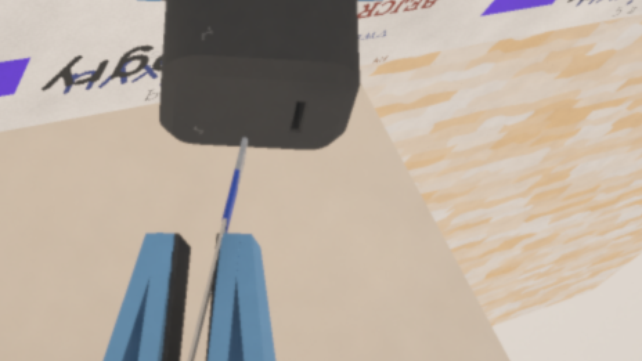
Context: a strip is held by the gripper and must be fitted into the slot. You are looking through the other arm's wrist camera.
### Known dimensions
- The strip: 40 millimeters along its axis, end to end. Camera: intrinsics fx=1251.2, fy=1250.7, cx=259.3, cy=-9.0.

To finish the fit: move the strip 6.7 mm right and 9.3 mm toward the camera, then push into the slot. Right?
No. That move goes the wrong way. Swing the strip's rear end 12° right and 4° toward the camera, pivoting on its tip. Move the strip 6.7 mm right and 9.3 mm away from the camera. Then guide it straight in.
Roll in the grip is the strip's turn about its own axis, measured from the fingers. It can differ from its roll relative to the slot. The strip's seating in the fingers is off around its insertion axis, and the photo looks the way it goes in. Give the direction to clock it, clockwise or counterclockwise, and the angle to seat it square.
counterclockwise, 15°
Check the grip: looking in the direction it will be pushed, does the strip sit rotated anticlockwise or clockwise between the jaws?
It sits rotated clockwise between the jaws.
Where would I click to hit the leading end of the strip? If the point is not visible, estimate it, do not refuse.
(243, 149)
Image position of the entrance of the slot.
(298, 117)
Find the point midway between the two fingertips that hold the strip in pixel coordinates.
(203, 240)
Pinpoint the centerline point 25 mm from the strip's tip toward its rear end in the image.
(191, 358)
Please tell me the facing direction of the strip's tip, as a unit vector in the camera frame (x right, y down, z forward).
[0.22, -0.84, 0.49]
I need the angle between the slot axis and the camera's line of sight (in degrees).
62°
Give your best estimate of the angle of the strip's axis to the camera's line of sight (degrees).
68°
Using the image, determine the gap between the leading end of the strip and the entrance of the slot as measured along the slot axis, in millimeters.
9.4 mm
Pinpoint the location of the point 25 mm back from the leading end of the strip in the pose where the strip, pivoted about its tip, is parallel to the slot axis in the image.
(239, 359)
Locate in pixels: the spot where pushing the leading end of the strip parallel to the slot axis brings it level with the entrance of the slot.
(245, 80)
